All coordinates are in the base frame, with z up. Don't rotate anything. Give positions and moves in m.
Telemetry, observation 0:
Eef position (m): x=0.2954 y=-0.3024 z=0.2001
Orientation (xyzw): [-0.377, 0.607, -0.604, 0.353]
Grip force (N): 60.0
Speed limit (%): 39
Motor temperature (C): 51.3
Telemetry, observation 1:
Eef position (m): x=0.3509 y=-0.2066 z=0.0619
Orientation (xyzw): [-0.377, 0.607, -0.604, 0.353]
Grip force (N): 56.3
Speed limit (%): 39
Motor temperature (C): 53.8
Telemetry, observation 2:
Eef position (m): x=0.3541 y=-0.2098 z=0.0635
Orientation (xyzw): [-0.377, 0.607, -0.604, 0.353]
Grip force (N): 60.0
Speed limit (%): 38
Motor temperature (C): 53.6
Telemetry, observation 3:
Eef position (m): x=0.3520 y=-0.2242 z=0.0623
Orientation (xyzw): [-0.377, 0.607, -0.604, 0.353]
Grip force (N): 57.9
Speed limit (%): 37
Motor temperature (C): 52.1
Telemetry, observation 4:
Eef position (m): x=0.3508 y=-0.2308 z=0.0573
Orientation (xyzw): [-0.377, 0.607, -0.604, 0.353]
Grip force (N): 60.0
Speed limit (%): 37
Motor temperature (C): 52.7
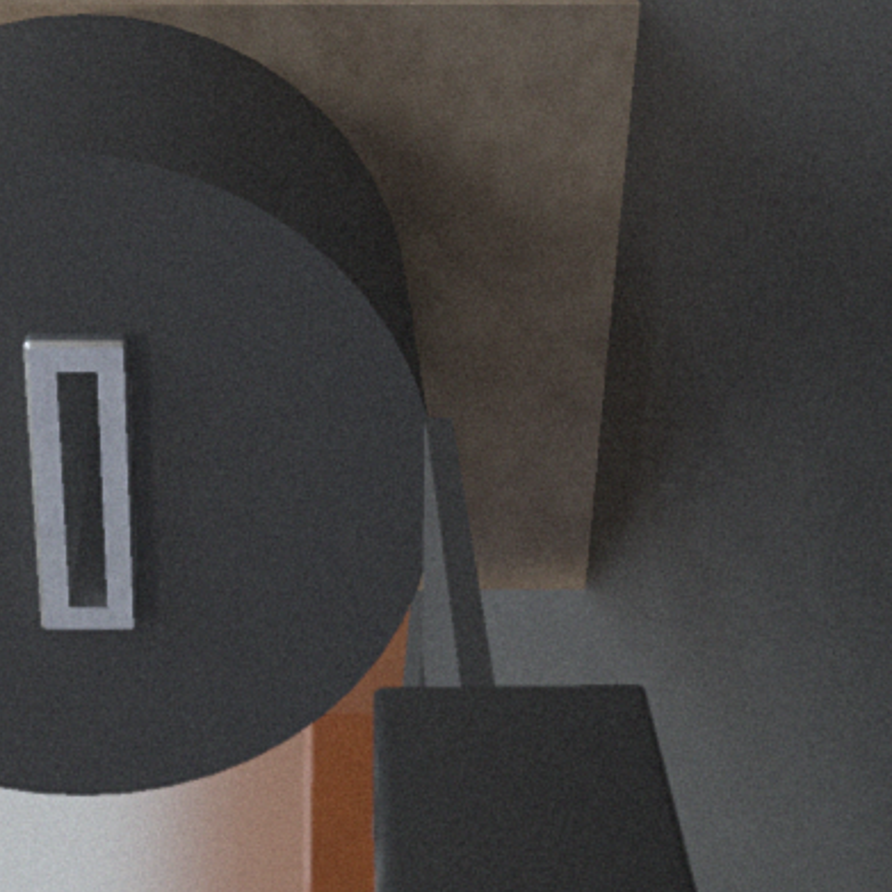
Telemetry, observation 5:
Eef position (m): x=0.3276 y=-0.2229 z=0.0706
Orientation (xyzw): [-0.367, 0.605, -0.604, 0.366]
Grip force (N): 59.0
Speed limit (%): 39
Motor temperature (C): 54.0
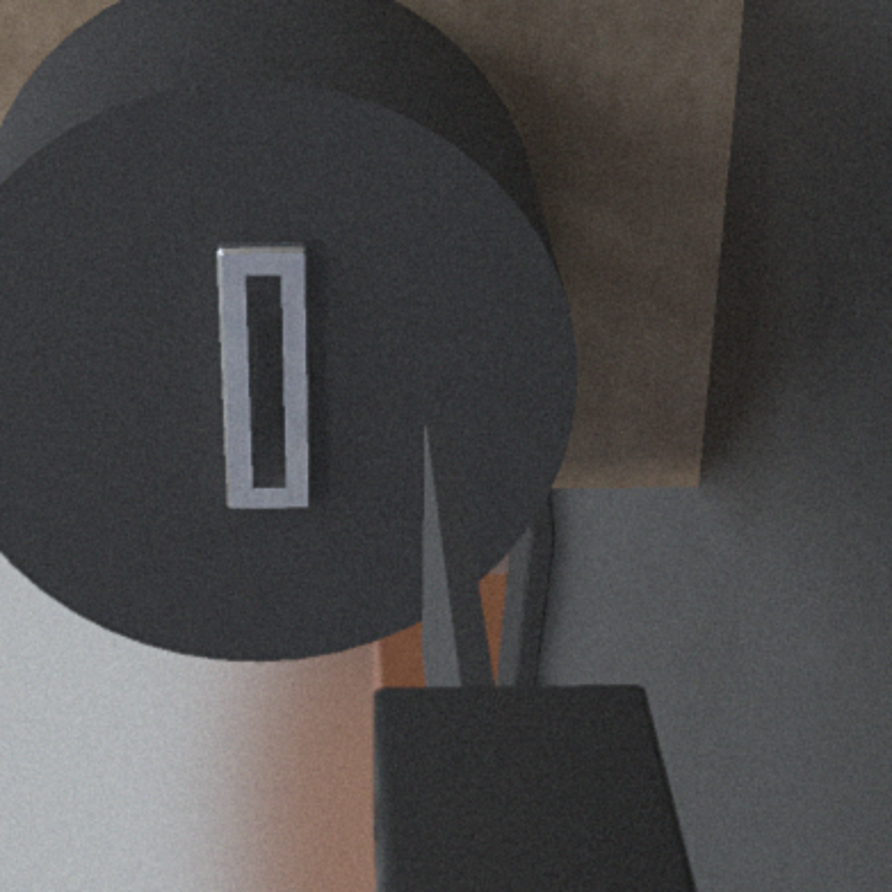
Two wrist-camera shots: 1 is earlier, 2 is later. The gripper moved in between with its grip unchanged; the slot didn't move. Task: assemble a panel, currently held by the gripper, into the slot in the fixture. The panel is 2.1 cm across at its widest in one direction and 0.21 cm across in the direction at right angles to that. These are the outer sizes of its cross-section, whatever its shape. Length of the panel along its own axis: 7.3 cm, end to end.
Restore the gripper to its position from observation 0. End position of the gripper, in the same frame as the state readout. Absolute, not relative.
x=0.2954 y=-0.3024 z=0.2001
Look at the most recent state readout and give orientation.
[-0.367, 0.605, -0.604, 0.366]
